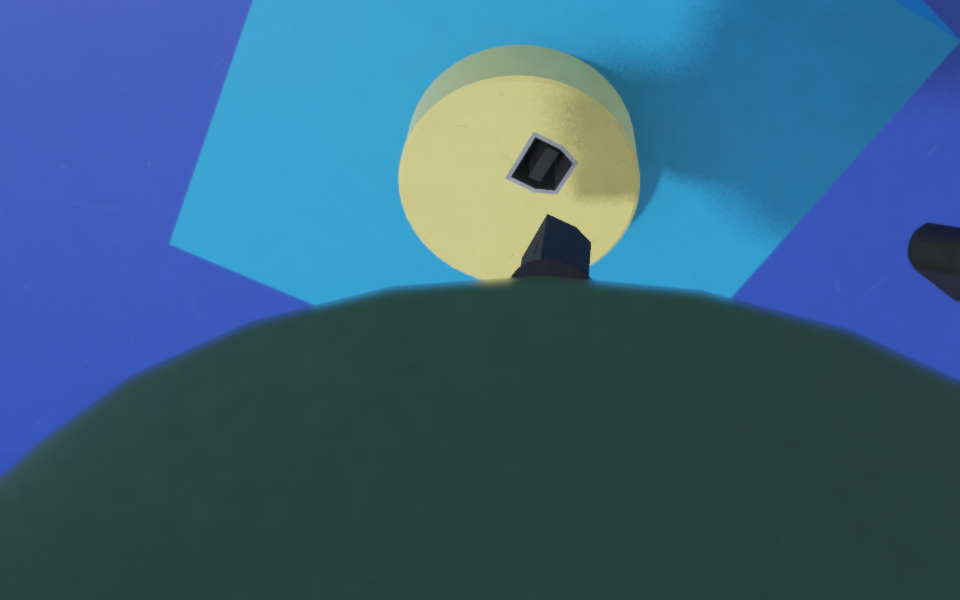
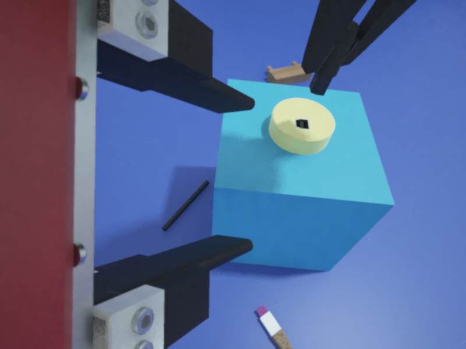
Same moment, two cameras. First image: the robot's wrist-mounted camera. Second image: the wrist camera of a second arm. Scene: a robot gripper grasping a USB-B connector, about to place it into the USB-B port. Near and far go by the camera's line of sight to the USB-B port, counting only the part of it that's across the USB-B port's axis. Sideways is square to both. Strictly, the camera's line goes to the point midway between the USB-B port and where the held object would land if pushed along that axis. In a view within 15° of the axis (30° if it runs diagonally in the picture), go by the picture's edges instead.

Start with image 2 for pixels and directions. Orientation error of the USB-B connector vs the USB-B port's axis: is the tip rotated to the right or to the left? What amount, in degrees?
4° left
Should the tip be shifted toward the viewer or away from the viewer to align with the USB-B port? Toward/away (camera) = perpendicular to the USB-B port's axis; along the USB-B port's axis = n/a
away
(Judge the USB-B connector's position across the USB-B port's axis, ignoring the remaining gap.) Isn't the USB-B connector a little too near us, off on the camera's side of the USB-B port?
Yes
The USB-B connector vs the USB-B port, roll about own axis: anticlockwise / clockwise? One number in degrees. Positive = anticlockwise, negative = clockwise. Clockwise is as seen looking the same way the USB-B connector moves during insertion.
3
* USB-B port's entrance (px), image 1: (543,167)
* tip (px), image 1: (558,245)
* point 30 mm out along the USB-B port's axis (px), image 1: (541,273)
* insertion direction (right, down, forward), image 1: [0.07, -0.61, 0.79]
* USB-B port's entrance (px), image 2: (302,123)
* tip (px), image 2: (316,90)
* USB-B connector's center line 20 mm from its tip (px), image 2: (331,57)
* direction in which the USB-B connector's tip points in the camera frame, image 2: [-0.16, 0.59, 0.79]
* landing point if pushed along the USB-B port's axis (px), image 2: (302,128)
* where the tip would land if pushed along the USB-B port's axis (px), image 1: (558,147)
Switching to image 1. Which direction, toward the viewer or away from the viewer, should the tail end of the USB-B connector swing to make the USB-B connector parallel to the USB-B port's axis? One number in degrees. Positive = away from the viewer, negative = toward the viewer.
2
